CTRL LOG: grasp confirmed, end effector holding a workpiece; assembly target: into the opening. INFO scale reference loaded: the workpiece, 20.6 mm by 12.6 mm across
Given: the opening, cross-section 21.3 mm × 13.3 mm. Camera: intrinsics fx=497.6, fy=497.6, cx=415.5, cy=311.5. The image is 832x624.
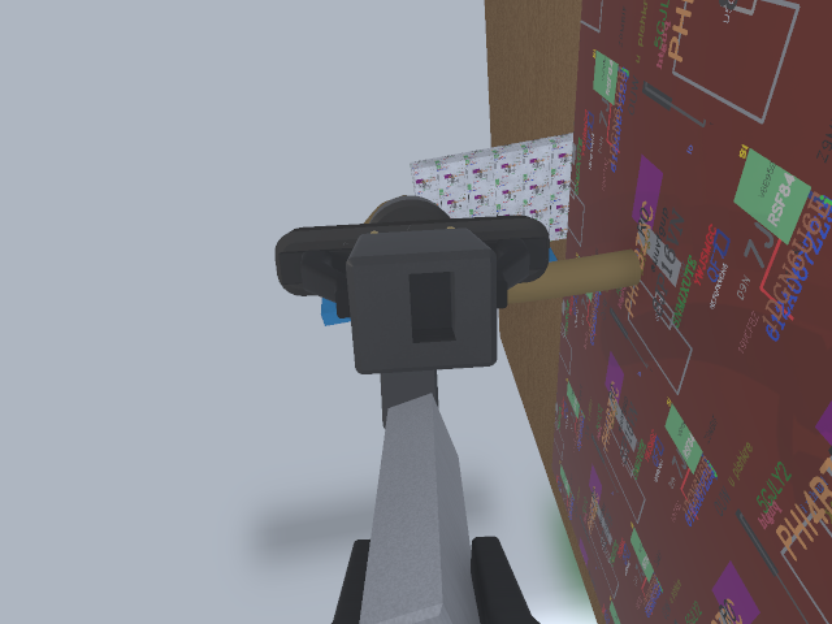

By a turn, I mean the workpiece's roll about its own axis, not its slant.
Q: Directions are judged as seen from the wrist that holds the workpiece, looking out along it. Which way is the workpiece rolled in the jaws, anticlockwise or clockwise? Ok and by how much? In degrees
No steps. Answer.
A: Anticlockwise, 22 deg
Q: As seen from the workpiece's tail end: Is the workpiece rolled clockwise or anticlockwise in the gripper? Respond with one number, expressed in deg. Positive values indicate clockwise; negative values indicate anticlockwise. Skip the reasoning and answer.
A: -22
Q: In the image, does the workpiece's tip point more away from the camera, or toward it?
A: Away
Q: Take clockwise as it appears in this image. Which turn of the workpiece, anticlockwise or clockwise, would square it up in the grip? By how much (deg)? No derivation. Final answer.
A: Clockwise, 22 deg
